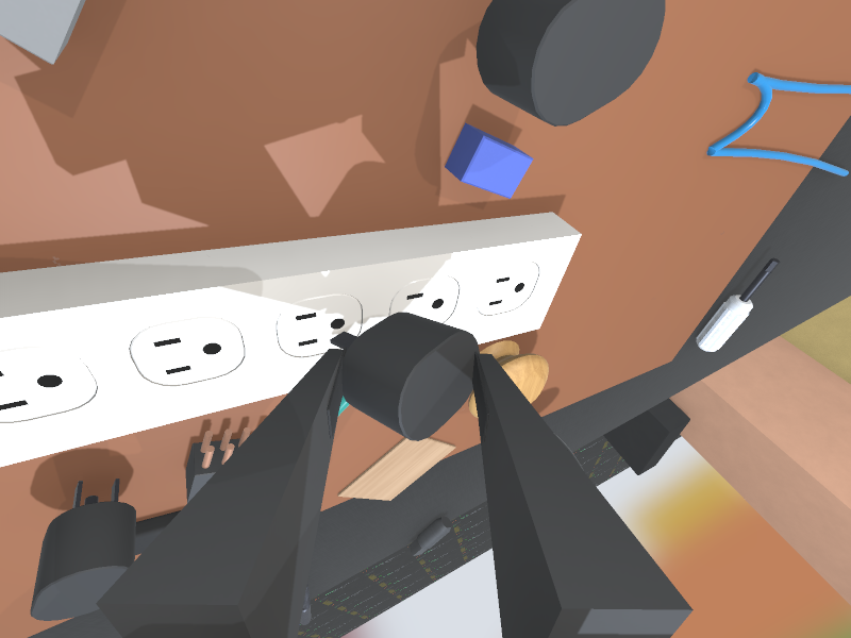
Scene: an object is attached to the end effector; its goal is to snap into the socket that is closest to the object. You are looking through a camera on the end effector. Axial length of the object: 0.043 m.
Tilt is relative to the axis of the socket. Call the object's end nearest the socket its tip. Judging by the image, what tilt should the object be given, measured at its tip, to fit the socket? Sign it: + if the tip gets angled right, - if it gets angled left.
27°
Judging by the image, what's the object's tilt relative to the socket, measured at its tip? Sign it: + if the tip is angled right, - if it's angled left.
-27°
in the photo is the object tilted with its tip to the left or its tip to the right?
left
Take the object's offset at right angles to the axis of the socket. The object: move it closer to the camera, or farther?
Closer
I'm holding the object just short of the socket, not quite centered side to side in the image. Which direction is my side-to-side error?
Rightward.
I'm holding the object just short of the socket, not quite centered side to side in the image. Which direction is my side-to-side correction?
Leftward.
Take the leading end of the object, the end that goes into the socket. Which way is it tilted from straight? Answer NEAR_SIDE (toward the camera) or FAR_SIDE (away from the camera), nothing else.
FAR_SIDE
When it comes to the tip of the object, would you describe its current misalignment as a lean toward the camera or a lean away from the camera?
Away
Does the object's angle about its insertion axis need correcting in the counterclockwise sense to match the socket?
No.
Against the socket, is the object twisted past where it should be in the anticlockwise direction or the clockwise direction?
anticlockwise
